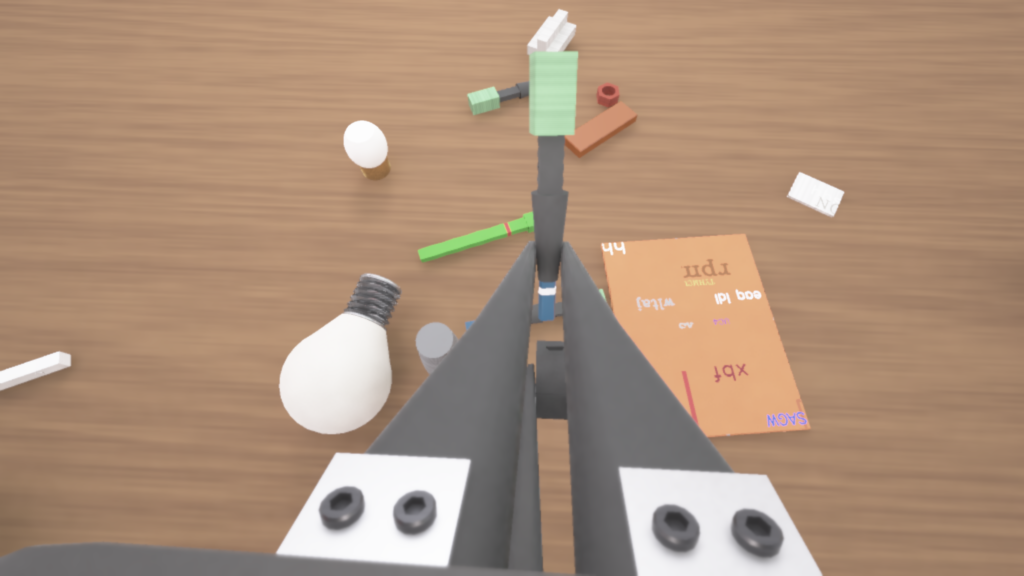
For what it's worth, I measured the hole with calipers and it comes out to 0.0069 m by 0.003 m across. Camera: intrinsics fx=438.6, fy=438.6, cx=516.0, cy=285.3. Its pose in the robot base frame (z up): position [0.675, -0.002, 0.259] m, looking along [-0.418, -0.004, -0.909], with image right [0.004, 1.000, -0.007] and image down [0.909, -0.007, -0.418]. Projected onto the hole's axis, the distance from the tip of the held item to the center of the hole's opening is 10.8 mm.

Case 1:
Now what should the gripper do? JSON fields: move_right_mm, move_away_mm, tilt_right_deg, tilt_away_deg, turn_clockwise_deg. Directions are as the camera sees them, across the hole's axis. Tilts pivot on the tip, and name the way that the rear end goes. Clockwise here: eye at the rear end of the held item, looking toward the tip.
{"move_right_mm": 3.3, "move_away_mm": -2.2, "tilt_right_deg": 0, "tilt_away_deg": 0, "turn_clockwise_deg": 11}
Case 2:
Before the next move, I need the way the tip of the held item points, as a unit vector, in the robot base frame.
[0.66, 0.00, -0.75]
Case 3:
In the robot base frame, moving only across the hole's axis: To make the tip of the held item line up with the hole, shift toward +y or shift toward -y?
+y
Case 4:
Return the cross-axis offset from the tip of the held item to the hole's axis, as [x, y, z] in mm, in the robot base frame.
[1.8, 3.1, 1.6]
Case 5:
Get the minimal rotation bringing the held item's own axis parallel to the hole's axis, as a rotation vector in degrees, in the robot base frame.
[0, 0, 0]
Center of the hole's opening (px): (555, 347)
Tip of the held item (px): (547, 319)
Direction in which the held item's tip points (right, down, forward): [0.01, 0.92, 0.40]
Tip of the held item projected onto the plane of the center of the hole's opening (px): (546, 344)
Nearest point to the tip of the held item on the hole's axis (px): (555, 322)
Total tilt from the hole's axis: 0 degrees
